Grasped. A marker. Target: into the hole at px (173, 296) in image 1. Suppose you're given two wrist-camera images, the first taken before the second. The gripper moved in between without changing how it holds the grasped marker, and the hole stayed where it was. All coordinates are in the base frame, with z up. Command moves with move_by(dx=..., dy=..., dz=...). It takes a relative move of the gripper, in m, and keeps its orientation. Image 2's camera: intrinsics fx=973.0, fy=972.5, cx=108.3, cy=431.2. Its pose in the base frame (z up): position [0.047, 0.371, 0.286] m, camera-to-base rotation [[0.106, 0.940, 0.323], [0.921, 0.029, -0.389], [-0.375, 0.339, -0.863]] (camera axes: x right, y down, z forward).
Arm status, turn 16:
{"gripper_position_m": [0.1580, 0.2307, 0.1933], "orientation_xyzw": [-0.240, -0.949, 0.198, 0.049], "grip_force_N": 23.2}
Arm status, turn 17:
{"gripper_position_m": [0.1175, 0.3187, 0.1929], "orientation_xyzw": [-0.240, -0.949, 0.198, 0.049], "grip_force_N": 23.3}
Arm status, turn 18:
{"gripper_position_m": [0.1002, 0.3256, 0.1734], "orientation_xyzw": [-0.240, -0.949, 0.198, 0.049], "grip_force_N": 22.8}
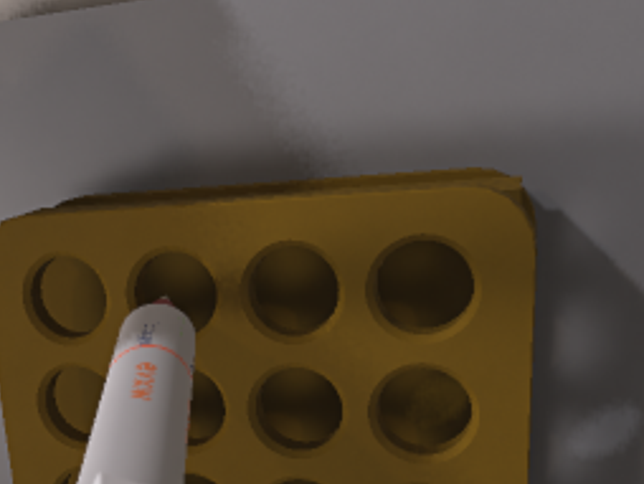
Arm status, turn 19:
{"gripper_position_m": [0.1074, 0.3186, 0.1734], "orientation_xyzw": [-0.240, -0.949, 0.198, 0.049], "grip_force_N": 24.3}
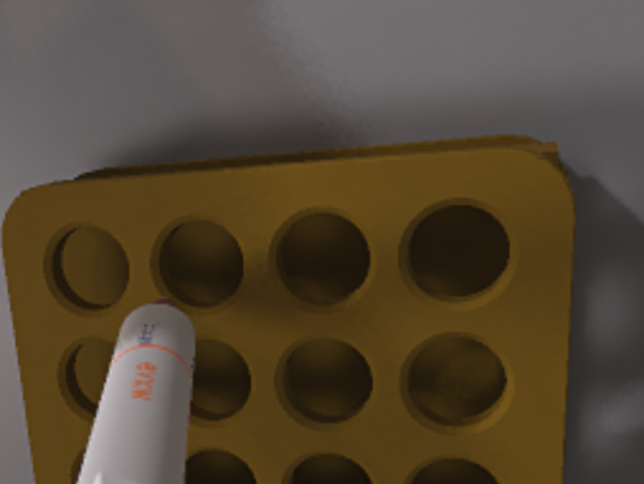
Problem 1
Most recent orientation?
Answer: [-0.240, -0.949, 0.198, 0.049]
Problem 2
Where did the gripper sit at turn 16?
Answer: [0.1580, 0.2307, 0.1933]
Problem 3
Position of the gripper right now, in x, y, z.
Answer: [0.1074, 0.3186, 0.1734]
